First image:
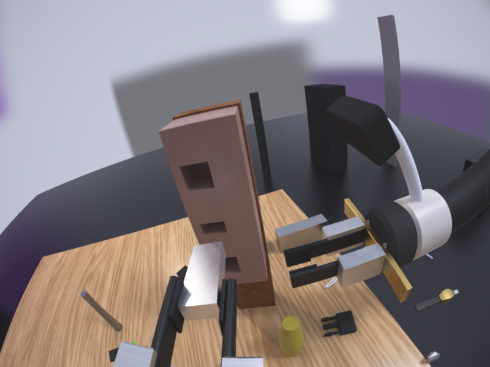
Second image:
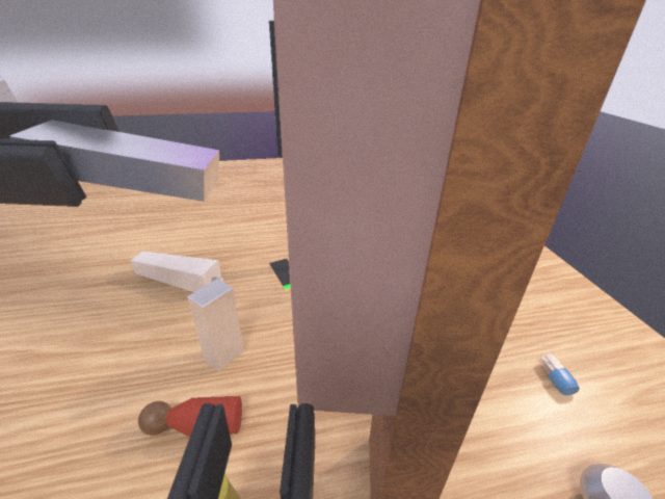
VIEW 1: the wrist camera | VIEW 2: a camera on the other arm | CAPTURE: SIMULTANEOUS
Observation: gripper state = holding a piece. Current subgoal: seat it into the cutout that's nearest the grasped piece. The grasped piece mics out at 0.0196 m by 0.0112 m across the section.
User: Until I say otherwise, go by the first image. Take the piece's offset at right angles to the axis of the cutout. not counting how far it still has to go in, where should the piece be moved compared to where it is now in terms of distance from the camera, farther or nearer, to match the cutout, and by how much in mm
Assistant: farther, 6 mm
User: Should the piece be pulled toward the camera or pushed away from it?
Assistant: pushed
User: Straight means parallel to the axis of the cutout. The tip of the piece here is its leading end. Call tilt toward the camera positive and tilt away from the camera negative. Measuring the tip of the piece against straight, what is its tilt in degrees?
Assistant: -11°
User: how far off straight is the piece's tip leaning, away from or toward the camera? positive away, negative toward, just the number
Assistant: +11°
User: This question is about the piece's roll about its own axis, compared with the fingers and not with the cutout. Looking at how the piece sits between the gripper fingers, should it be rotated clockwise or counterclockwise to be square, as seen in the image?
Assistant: Clockwise
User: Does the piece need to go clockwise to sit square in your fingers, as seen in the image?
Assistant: Yes
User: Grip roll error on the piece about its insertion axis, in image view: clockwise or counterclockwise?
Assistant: counterclockwise
